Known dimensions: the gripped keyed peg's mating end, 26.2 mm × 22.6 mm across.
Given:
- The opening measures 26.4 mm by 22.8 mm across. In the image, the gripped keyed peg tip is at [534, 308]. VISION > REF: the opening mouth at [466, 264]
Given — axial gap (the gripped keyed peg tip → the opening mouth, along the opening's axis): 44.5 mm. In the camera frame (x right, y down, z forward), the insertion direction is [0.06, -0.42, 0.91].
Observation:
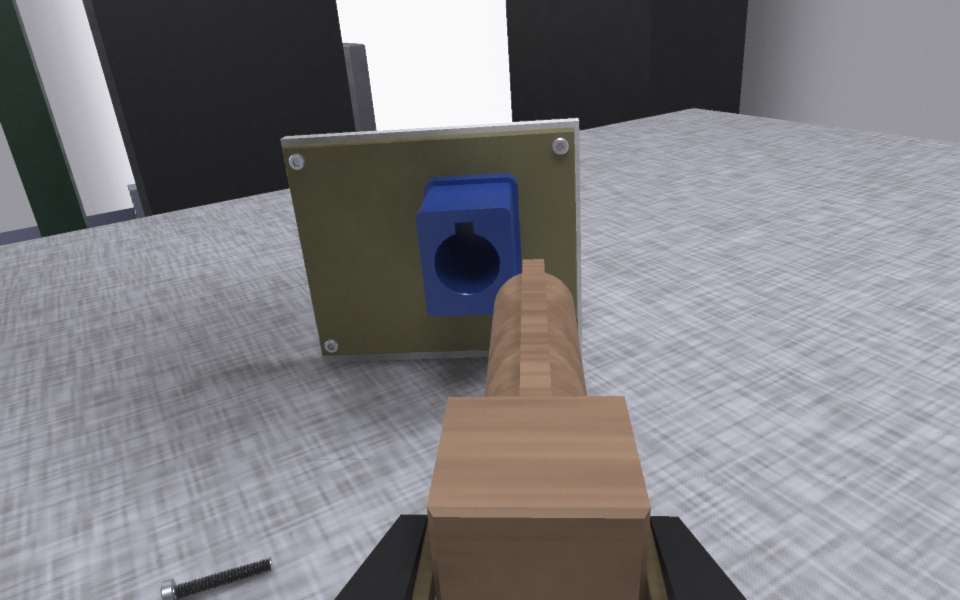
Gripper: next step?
Shift the gripped keyed peg 22.3 mm left and 6.9 mm to the far side. Then push it straight in.
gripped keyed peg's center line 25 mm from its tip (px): [534, 351]
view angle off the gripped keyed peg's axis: 25 degrees
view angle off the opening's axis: 22 degrees
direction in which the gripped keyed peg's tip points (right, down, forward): [0.06, -0.42, 0.91]
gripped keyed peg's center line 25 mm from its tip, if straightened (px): [534, 351]
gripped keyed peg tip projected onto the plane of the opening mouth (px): [533, 252]
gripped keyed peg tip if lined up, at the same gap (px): [454, 321]
